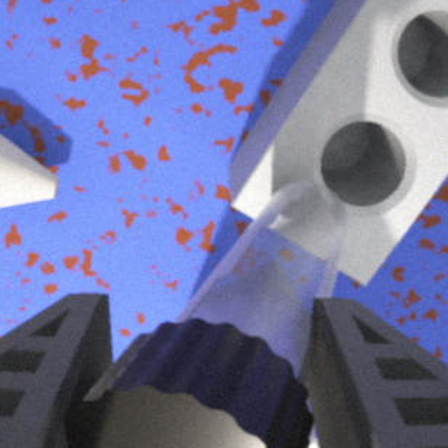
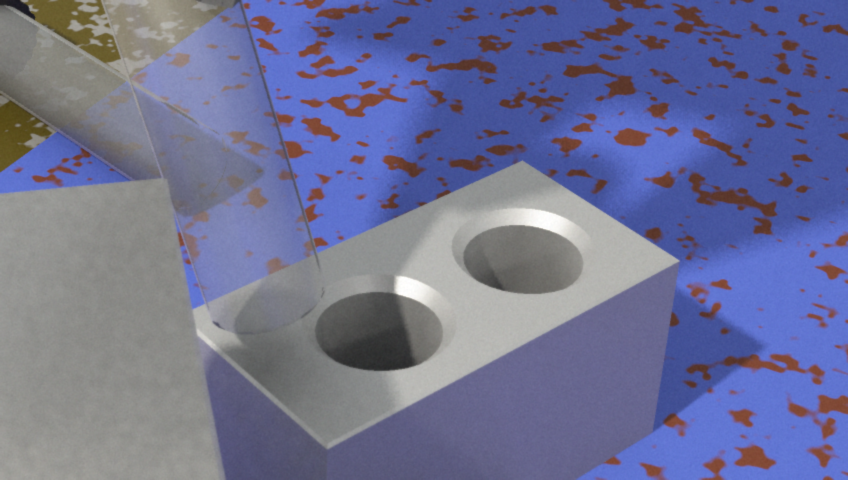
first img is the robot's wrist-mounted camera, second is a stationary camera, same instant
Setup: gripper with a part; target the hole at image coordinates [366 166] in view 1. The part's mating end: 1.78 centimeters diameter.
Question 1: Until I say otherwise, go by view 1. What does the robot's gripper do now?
Swing the part's back end 16° to the right, pivoting on its leading end. Move the part 13.6 mm to the right and 10.6 mm toward the top of the picture. Then guide it straight in.
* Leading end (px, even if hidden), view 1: (306, 221)
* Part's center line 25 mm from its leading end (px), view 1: (286, 262)
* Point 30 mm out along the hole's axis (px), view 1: (405, 207)
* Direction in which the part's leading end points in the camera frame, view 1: [0.29, -0.42, 0.86]
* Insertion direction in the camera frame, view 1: [0.01, -0.46, 0.89]
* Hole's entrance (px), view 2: (379, 320)
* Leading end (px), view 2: (269, 303)
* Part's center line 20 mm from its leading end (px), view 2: (231, 186)
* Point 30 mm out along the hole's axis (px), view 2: (384, 155)
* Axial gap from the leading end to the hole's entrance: 7.2 mm
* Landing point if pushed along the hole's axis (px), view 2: (270, 341)
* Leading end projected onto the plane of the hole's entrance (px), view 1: (302, 211)
